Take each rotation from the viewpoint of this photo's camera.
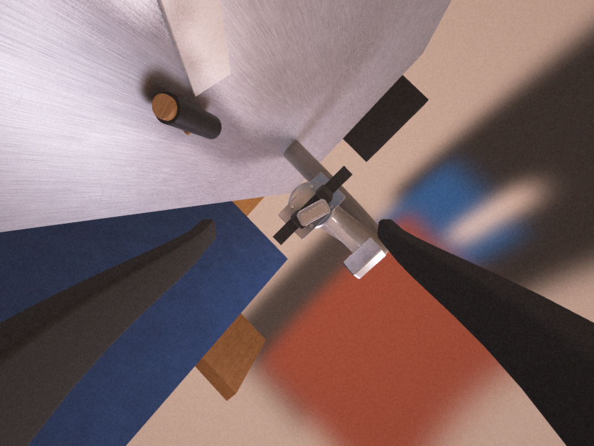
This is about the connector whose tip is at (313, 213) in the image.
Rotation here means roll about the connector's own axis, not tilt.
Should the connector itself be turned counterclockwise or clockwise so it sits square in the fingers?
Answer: Counterclockwise
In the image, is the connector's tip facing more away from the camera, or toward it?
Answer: Toward
